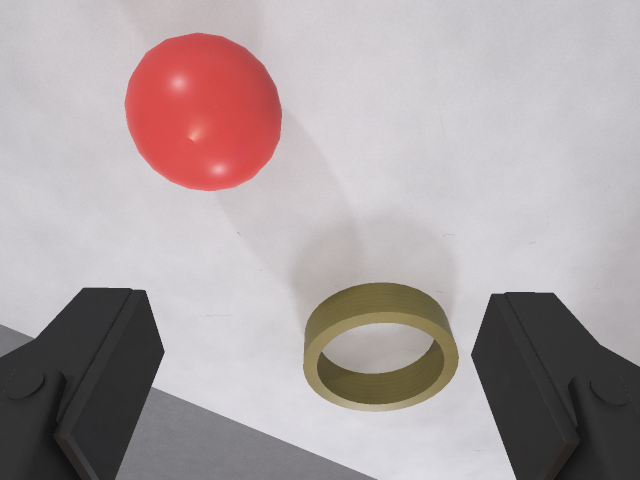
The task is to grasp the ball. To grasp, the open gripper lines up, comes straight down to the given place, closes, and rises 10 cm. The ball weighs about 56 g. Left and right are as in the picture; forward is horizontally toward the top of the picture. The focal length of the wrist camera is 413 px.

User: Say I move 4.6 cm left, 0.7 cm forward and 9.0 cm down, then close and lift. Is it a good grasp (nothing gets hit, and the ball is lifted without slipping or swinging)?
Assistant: Yes

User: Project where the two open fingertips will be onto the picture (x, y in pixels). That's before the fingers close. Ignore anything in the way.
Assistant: (109, 125) and (283, 127)
